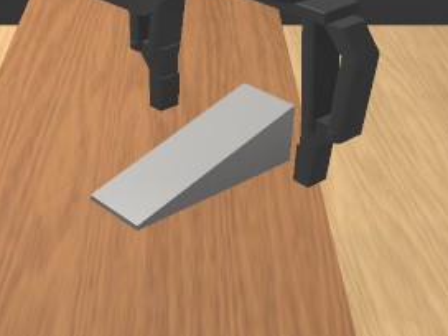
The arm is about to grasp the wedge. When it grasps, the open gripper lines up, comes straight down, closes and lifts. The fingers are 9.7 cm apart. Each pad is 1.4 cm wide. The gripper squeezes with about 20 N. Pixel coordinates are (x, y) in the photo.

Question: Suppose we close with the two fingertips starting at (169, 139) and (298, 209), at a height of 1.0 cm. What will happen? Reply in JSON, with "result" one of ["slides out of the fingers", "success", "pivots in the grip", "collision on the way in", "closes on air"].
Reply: {"result": "success"}
